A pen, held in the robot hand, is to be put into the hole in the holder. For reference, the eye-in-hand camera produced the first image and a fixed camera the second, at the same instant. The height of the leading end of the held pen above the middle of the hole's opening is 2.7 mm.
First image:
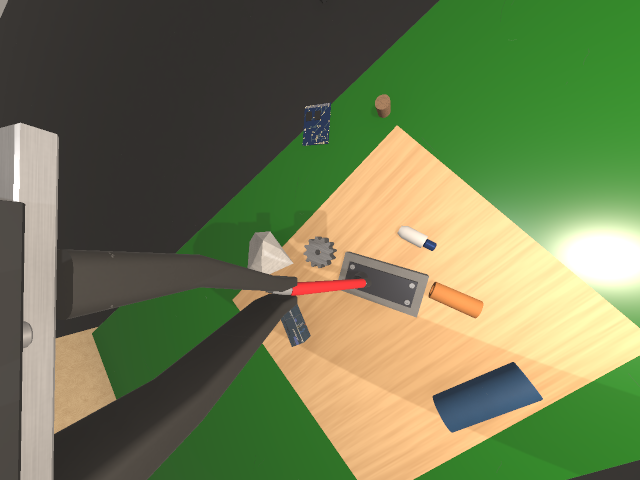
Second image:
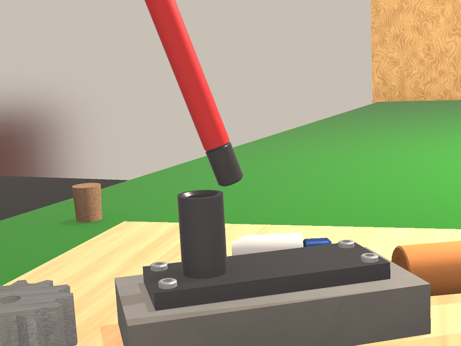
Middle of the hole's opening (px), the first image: [357, 281]
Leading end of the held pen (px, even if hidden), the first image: [368, 282]
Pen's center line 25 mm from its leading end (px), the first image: [357, 283]
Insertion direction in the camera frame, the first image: [0.35, 0.01, 0.94]
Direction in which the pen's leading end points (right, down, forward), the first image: [0.62, 0.10, 0.78]
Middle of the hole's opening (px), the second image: [200, 194]
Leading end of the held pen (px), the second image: [231, 182]
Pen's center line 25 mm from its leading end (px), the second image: [206, 118]
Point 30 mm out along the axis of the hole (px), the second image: [195, 110]
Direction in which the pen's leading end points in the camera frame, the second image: [0.36, 0.91, 0.21]
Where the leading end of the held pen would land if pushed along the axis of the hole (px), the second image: [232, 189]
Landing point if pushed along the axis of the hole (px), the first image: [368, 282]
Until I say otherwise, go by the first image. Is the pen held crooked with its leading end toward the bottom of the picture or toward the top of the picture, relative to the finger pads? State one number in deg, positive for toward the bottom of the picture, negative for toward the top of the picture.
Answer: 5
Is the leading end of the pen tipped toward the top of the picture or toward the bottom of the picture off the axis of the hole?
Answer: Down
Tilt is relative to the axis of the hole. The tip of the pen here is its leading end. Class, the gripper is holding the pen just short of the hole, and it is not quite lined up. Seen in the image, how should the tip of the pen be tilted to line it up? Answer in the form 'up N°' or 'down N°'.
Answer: up 6°
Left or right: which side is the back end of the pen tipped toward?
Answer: Left
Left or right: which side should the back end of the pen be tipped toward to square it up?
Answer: Right
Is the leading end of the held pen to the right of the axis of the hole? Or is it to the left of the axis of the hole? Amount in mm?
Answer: 13.1 mm right
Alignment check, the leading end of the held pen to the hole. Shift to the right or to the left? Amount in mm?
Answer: 13.1 mm left
